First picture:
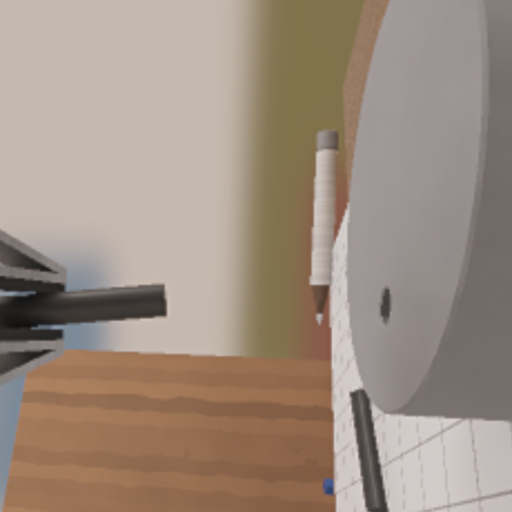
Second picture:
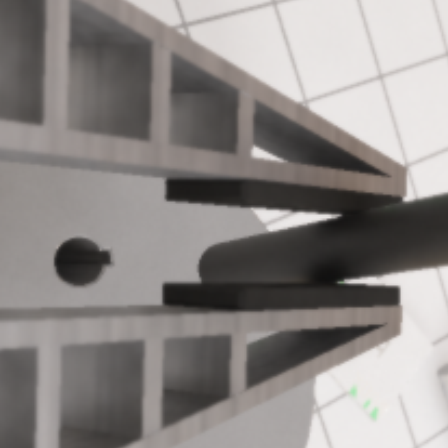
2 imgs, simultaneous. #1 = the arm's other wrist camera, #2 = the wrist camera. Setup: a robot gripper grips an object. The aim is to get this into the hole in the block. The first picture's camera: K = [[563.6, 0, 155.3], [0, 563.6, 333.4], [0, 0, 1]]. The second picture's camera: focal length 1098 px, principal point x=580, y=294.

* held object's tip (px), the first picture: x=165, y=300
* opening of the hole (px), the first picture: x=384, y=306
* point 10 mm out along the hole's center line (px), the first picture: x=334, y=305
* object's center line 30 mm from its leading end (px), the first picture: x=29, y=310
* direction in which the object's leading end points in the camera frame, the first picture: [0.99, -0.07, -0.08]
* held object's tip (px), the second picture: x=224, y=269
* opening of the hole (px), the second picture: x=80, y=261
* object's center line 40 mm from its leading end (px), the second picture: x=393, y=239
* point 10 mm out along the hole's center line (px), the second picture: x=107, y=263
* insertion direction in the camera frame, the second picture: [-0.73, -0.05, 0.68]
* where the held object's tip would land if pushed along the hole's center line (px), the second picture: x=80, y=261
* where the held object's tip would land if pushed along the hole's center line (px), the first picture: x=384, y=306
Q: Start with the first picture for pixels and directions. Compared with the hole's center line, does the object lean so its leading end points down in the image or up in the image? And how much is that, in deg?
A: up, 6°
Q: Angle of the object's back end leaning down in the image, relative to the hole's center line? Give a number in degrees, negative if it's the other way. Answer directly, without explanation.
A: +6
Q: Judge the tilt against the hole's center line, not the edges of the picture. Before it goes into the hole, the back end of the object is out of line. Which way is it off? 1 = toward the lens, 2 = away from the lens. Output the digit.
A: 1
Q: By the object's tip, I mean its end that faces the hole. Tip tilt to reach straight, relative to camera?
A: 4° toward the camera.
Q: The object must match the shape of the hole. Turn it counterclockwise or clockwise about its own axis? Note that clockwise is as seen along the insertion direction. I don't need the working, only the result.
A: counterclockwise
